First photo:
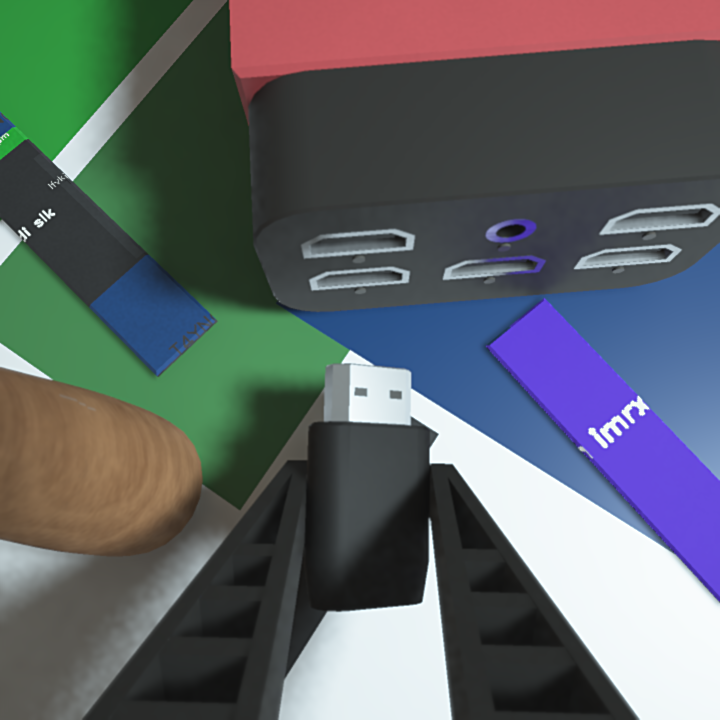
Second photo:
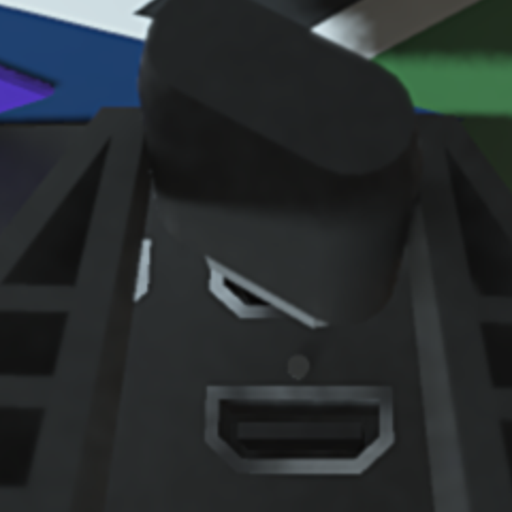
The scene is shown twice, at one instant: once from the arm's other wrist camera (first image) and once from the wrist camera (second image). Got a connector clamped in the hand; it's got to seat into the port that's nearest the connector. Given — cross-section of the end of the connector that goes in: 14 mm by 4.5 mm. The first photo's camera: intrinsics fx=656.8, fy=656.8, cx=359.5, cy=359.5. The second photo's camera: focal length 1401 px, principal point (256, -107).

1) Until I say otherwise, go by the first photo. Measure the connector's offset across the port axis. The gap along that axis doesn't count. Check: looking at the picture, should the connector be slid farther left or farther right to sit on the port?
Farther left
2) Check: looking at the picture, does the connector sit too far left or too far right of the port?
Too far right
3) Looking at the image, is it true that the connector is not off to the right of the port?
No
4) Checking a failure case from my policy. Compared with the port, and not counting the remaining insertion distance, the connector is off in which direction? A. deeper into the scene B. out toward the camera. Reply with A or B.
B
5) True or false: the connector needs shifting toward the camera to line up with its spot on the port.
False
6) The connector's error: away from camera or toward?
Toward the camera.
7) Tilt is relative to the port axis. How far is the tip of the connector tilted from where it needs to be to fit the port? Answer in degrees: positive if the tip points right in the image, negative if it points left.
+6.0°
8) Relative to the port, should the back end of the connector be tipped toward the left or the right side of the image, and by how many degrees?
Toward the right side, 6.0 degrees
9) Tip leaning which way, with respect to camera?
Toward the camera.
